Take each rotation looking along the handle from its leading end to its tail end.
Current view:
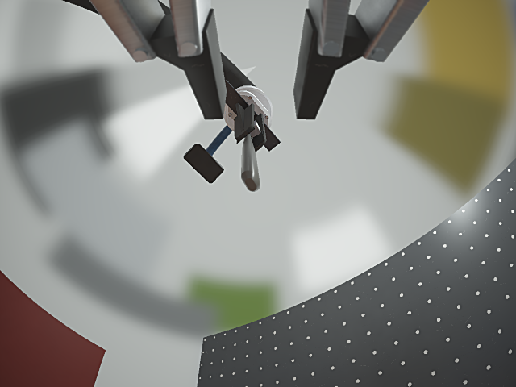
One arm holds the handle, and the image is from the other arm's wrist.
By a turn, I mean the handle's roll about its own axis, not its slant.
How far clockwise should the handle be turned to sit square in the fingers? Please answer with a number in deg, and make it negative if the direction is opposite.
-13

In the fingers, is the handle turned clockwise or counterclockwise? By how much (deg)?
Clockwise, 13 deg
